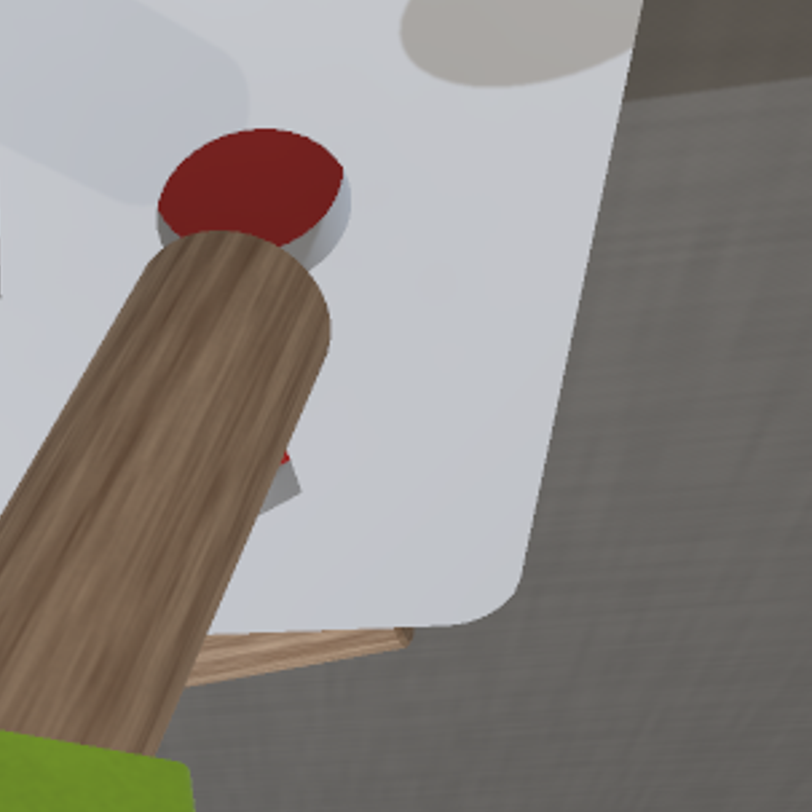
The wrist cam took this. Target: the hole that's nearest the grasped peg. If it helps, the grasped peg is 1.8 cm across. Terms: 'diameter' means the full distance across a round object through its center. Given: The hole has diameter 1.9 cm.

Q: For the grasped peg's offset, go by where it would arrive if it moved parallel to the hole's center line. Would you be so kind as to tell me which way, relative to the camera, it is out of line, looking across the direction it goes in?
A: Toward the camera

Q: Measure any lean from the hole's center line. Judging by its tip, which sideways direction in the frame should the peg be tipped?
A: Left

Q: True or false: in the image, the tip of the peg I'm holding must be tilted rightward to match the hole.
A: False

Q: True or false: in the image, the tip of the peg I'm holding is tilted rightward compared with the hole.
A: True

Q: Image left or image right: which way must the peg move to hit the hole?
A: Image right

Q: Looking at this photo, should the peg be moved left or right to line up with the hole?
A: It should be moved right.

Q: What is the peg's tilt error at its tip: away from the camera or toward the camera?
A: The tip is off by 10° away from the camera.
